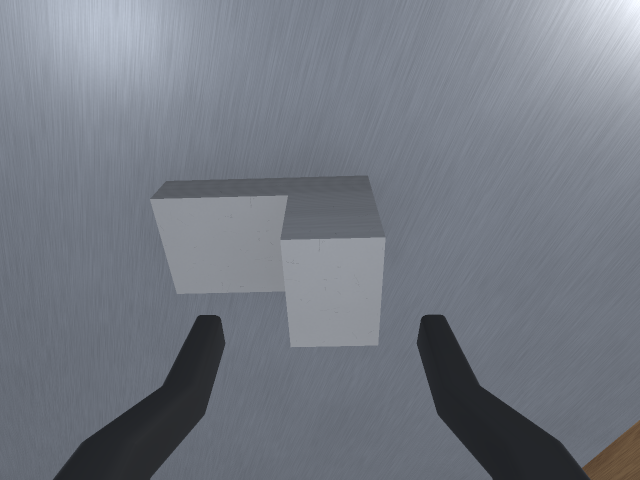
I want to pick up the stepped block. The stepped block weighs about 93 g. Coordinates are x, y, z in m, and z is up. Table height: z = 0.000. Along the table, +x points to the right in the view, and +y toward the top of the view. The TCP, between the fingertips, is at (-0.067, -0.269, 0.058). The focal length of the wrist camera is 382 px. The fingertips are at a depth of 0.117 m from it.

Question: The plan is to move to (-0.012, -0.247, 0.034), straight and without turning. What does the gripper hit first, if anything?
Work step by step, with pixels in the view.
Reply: Path of the gripper's tip: (320, 331) to (486, 230)
Height above the table: 0.058 m to 0.034 m
After 0.027 m, a finger hits the stepped block at (293, 304).
Answer: The stepped block

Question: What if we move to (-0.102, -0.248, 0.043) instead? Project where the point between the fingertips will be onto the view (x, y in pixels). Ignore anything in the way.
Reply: (209, 249)

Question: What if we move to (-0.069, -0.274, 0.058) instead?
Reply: (316, 342)

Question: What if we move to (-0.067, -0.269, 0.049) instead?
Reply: (320, 312)

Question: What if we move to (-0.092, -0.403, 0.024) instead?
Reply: (276, 463)

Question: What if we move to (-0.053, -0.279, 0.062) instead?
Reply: (367, 365)

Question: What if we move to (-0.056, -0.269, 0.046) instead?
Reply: (352, 305)

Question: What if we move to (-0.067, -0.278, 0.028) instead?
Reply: (320, 294)
